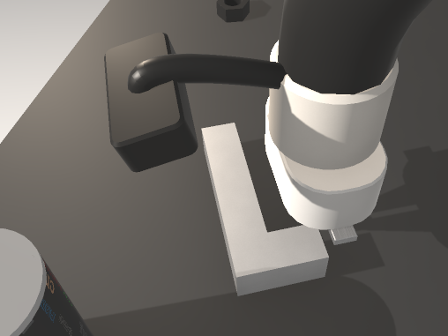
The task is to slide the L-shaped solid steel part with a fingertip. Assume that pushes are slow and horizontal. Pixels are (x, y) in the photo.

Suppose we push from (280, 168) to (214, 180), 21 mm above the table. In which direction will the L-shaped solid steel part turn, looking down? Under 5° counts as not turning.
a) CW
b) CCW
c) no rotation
b
